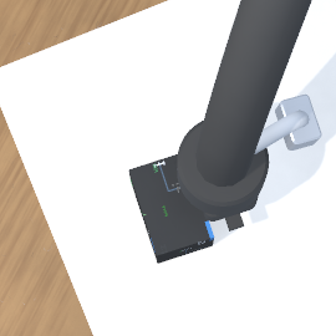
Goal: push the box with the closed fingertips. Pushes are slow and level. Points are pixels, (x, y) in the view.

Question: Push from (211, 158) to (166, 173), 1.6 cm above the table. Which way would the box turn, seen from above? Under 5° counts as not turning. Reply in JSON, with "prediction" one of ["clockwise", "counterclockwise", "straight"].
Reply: {"prediction": "counterclockwise"}
